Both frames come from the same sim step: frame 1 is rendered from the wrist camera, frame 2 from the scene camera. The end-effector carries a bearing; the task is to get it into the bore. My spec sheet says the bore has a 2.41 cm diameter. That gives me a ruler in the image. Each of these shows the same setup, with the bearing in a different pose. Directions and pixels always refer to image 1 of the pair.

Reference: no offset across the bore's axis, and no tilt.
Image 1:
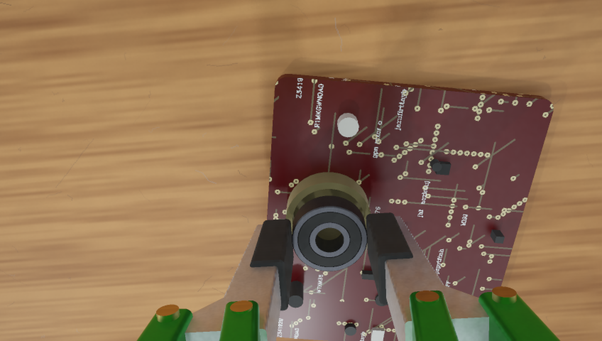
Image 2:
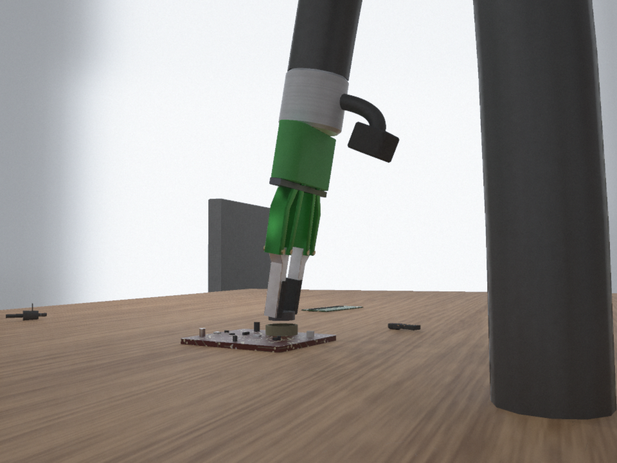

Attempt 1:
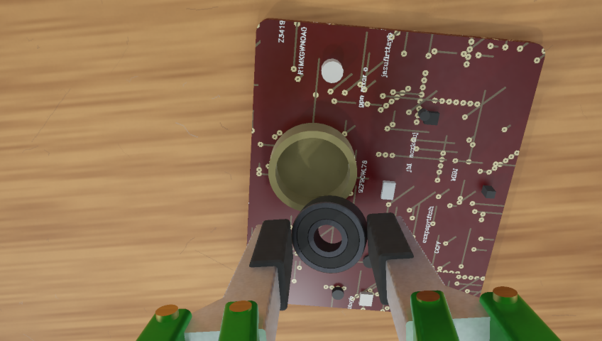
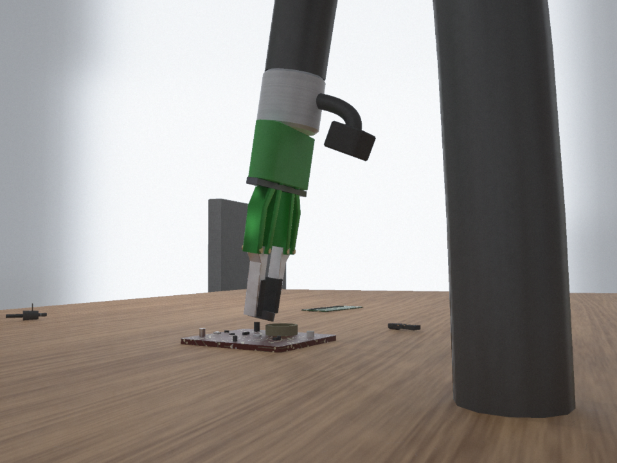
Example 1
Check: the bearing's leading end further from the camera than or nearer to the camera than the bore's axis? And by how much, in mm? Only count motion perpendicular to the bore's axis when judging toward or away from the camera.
Further, 18 mm

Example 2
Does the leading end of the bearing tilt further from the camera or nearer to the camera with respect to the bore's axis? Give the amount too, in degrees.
Further, 10 degrees
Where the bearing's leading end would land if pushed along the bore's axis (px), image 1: (331, 222)
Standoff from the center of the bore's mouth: 5 mm

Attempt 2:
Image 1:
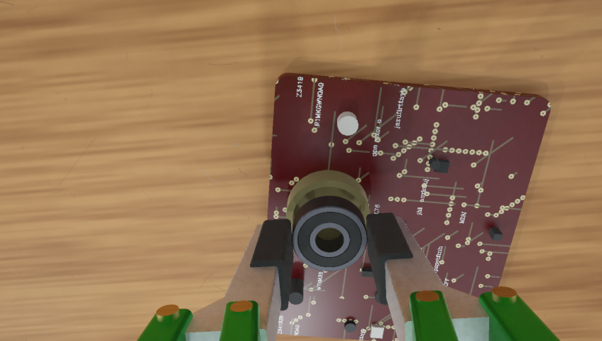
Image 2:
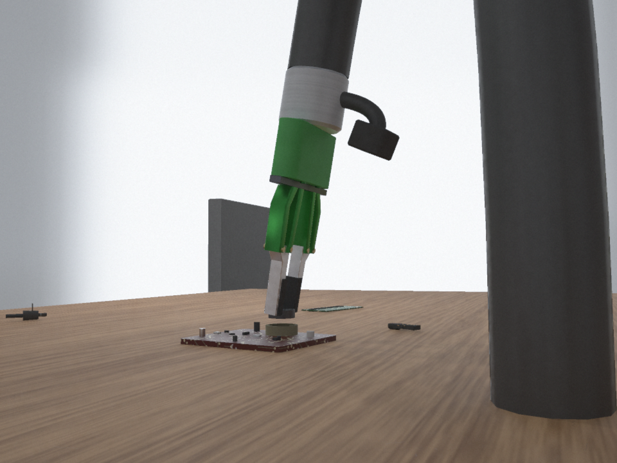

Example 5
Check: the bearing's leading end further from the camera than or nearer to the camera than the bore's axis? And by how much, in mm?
0 mm

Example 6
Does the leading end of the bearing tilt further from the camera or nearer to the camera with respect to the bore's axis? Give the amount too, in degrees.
0 degrees
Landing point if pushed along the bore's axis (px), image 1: (328, 218)
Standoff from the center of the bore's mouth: 6 mm

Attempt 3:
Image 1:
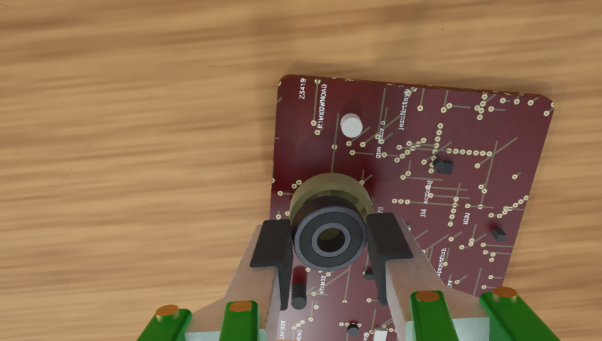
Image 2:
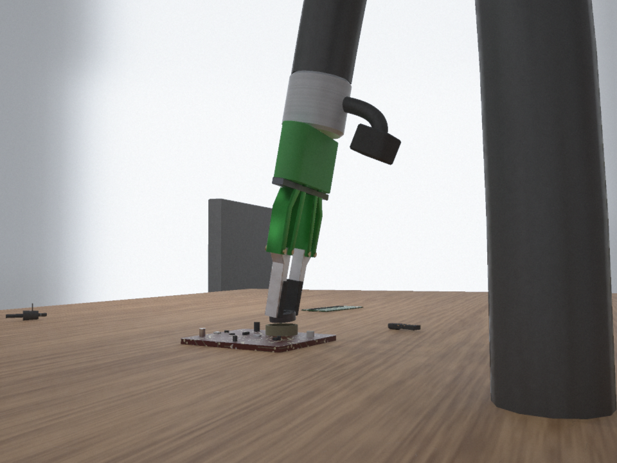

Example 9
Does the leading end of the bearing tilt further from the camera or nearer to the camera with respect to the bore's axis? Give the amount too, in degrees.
Nearer, 1 degree
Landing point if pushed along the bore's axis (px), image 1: (326, 222)
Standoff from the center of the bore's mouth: 4 mm

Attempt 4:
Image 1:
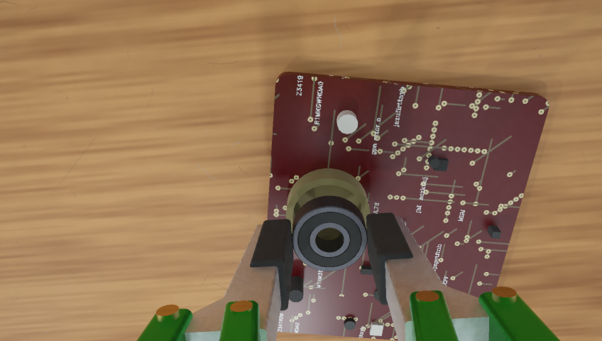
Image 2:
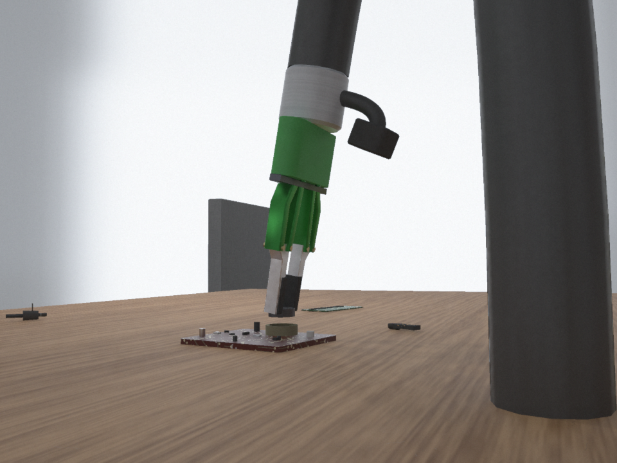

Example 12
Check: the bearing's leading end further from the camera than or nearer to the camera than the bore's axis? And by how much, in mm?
0 mm

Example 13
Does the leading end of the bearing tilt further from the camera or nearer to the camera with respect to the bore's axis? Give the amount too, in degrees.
0 degrees
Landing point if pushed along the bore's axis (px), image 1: (328, 216)
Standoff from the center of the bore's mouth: 8 mm

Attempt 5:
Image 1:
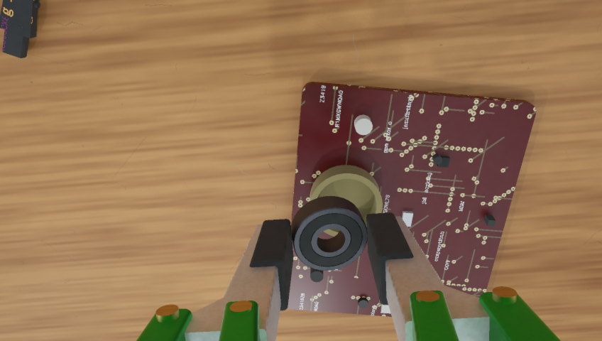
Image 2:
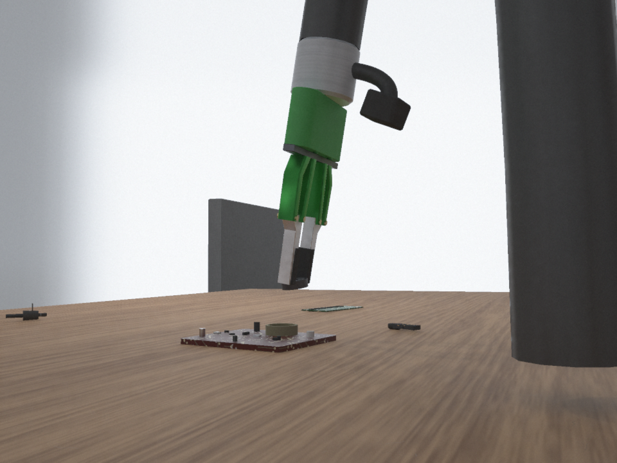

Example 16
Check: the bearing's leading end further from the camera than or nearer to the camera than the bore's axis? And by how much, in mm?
Nearer, 10 mm

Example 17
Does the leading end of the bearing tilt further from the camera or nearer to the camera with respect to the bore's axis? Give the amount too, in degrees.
Nearer, 5 degrees
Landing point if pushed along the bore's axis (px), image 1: (324, 185)
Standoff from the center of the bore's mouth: 33 mm
